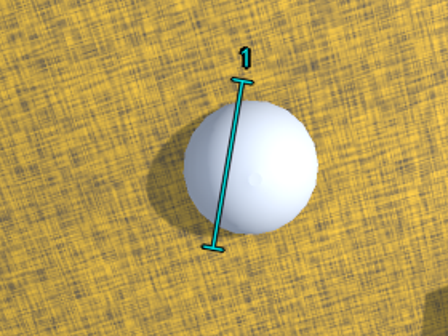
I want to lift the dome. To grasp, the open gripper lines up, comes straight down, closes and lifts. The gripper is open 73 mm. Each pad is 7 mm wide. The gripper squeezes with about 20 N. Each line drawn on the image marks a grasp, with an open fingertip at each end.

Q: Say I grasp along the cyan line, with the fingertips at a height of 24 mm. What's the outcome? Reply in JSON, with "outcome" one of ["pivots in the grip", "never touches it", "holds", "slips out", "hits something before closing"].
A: {"outcome": "slips out"}
